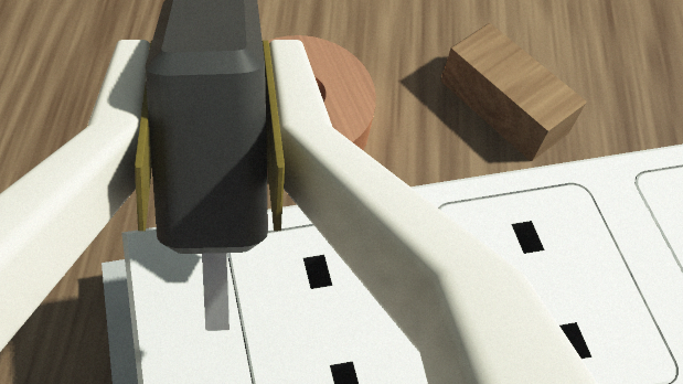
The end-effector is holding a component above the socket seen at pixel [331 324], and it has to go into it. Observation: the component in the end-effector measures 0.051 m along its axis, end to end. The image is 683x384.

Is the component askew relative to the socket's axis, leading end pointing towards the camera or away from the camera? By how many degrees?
towards, 32°
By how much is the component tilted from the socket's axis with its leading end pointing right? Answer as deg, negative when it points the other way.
6
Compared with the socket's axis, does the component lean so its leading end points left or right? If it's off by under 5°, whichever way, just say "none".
right
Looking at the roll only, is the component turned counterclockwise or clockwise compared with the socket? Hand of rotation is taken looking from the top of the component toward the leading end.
clockwise
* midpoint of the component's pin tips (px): (218, 283)
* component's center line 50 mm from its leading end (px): (207, 22)
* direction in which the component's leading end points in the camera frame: [0.04, 0.94, 0.33]
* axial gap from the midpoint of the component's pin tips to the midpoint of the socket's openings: 14.0 mm
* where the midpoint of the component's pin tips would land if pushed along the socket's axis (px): (219, 312)
